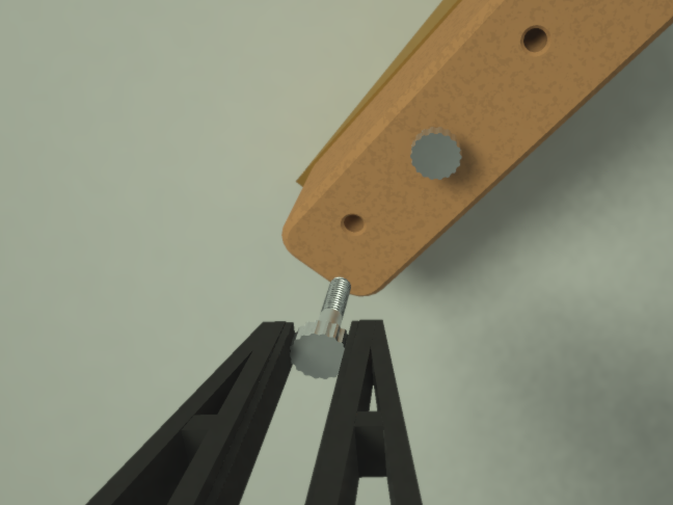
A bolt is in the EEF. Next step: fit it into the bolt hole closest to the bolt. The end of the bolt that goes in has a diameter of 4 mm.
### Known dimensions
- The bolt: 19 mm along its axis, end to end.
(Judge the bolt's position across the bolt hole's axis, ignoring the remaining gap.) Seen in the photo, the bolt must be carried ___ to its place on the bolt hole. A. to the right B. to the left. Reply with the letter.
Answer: B
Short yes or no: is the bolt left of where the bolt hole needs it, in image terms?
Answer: No
